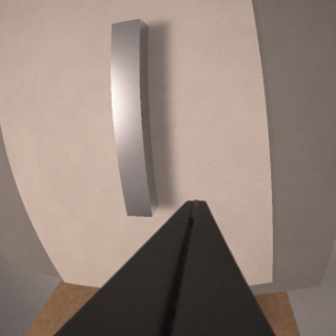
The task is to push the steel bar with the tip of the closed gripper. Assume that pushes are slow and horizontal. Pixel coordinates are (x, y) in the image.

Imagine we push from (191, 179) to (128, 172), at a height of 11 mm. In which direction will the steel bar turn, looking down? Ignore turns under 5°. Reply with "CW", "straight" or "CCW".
CW
